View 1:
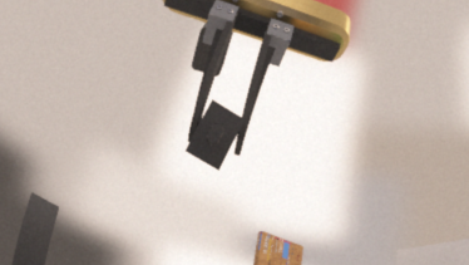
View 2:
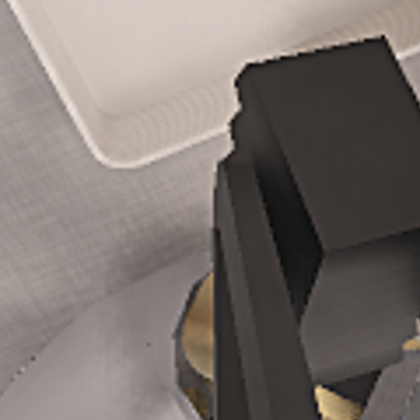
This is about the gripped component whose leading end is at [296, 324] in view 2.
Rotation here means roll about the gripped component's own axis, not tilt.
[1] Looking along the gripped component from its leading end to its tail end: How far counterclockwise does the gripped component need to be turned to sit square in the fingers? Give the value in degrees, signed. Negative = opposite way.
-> 15

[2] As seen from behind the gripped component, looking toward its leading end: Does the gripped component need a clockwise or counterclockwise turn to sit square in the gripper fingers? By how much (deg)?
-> Clockwise, 15 degrees

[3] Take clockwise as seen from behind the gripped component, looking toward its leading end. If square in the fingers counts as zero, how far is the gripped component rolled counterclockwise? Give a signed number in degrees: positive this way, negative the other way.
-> 15

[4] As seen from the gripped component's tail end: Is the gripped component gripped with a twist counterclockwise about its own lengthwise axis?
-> Yes
